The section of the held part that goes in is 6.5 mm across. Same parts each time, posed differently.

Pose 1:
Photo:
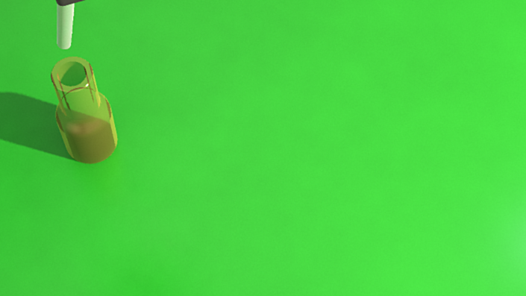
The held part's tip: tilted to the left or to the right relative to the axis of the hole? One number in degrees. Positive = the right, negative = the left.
-11

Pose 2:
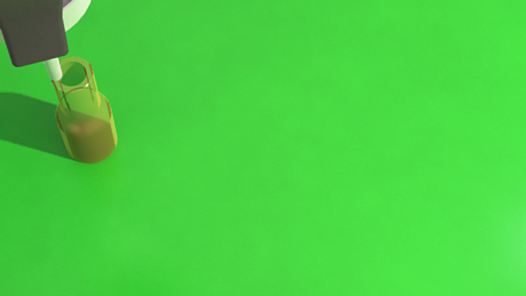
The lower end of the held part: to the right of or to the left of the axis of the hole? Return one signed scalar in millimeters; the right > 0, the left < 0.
-6.3

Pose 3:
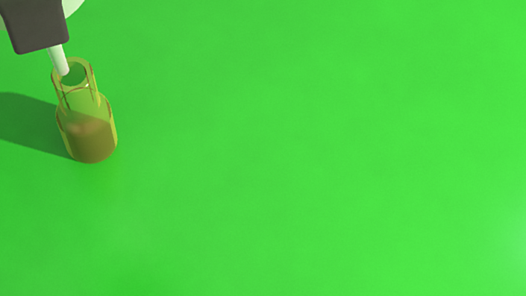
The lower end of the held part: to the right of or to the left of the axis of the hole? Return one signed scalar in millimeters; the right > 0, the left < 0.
-3.2
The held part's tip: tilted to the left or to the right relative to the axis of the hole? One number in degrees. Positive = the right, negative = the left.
2

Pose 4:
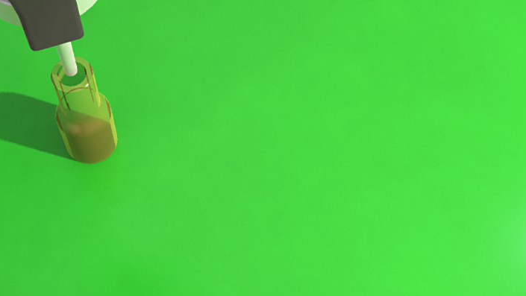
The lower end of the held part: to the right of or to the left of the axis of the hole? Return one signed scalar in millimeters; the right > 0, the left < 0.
0.0
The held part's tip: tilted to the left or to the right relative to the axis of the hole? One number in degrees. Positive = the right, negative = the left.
0

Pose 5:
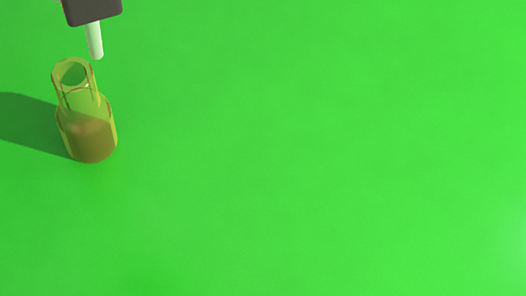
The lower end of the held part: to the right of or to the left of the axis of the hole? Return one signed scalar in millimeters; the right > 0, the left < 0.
11.7
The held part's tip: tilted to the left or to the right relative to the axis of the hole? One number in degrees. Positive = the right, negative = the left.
-2

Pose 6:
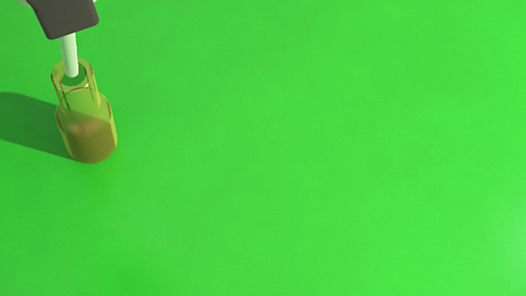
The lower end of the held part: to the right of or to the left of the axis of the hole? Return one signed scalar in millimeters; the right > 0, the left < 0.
0.2
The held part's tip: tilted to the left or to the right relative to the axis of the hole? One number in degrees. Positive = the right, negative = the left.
-6

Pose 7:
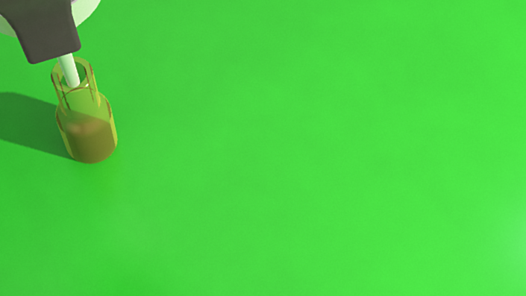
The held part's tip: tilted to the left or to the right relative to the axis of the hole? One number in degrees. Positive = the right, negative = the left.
2

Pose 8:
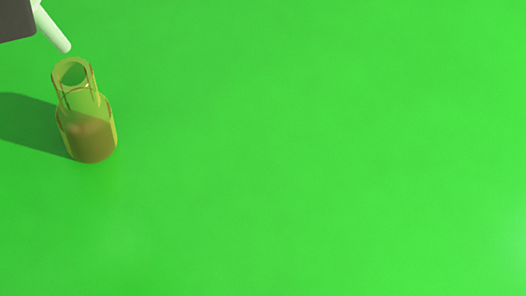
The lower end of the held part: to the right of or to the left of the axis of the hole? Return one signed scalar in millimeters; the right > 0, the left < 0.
0.3
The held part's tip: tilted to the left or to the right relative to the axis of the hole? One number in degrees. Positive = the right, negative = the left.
14
